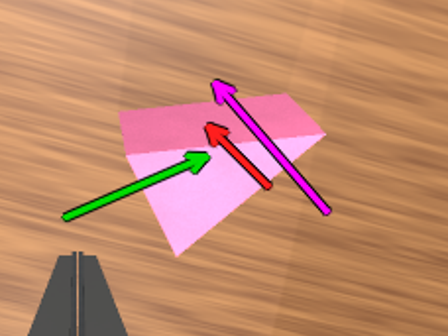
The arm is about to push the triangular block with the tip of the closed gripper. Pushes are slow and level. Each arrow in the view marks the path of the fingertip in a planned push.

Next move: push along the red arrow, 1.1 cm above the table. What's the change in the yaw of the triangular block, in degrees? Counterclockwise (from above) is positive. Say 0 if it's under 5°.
45
